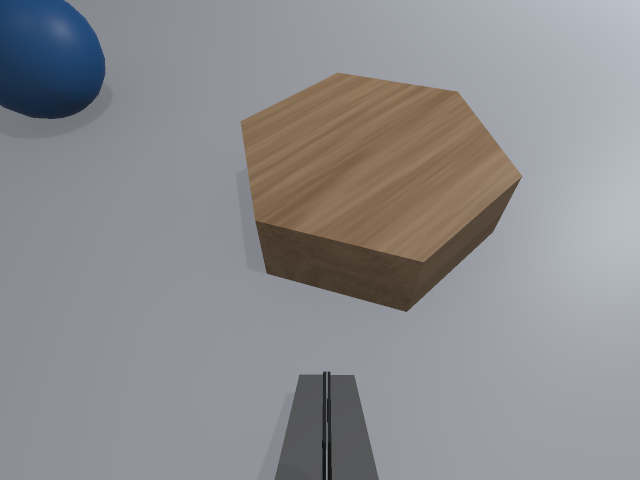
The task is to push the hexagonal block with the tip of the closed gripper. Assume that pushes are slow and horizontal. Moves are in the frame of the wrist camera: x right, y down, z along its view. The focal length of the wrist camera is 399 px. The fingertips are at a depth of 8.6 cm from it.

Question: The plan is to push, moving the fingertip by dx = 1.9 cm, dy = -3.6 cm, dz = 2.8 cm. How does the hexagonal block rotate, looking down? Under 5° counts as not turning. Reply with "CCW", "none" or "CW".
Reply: CCW

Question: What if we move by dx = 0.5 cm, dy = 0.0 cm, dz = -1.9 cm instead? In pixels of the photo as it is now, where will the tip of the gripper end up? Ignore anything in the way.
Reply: (357, 436)
